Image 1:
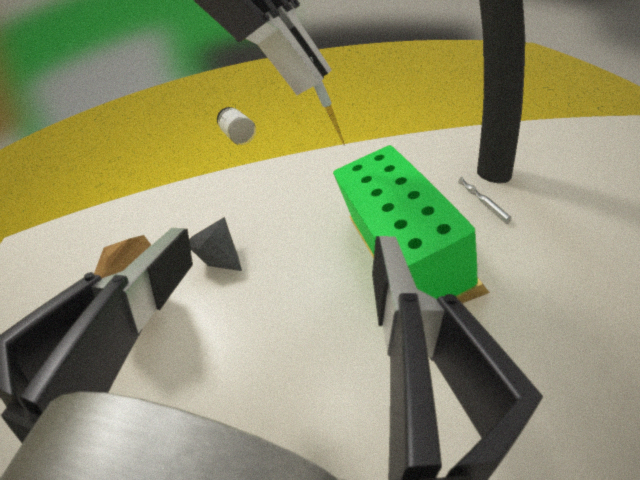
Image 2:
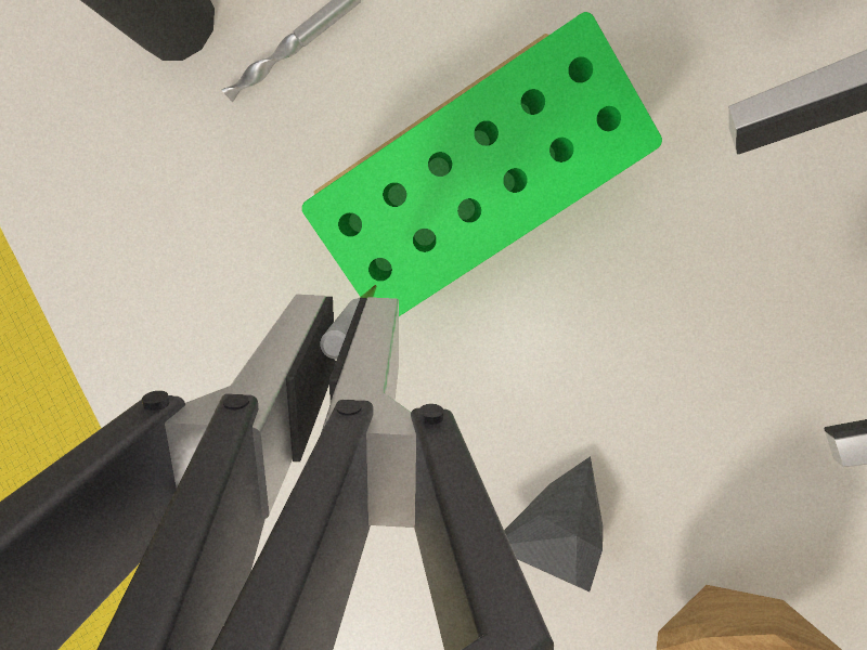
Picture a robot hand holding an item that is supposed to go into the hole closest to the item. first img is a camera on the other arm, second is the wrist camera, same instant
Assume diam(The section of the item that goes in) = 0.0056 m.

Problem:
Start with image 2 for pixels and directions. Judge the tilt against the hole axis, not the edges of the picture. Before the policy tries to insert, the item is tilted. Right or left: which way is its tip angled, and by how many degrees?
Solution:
Right, 3 degrees
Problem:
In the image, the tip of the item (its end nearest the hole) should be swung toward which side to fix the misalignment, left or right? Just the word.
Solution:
left
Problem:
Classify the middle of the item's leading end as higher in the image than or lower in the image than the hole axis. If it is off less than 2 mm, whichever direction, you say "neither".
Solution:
lower
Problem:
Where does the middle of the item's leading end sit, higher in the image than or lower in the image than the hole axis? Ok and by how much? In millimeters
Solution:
lower, 3.6 mm
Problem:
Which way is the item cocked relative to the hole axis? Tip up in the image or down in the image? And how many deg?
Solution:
up, 3°
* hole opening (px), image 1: (357, 167)
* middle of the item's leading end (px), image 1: (344, 145)
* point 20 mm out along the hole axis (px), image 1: (349, 148)
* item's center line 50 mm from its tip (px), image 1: (320, 90)
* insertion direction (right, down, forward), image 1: [0.34, 0.66, 0.67]
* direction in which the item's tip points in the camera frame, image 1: [0.38, 0.69, 0.61]
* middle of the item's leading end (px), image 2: (375, 286)
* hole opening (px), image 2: (380, 269)
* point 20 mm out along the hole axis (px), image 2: (376, 275)
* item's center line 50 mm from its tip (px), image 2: (352, 319)
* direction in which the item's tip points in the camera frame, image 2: [0.04, -0.24, 0.97]
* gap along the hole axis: 22.6 mm
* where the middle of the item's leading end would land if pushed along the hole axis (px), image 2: (379, 278)
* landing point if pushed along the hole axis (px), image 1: (353, 168)
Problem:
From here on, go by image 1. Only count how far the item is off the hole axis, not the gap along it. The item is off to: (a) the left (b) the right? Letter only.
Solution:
a
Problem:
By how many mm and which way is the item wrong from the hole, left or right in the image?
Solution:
3.2 mm left
